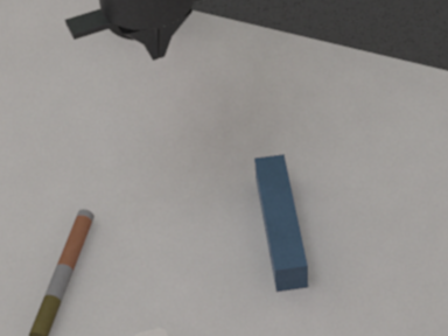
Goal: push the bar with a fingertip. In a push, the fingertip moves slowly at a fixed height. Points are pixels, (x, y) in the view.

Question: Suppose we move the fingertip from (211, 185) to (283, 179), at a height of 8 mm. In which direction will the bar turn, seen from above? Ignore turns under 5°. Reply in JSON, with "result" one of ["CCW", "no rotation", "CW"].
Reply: {"result": "CW"}
